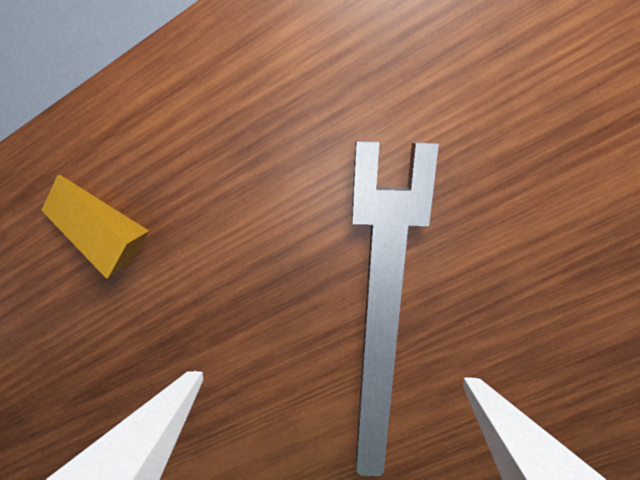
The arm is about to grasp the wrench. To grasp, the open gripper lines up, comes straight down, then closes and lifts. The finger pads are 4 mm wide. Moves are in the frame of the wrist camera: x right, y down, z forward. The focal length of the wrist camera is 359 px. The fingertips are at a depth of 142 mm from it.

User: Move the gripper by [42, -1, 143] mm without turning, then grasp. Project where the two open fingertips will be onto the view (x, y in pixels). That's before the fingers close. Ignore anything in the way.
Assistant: [314, 306] and [444, 308]

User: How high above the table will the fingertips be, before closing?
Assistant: 9 mm

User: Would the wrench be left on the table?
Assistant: No

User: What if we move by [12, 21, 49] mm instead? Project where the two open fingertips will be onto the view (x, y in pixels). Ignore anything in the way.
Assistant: [255, 379] and [449, 384]

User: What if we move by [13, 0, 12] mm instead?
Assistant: [241, 365] and [482, 370]
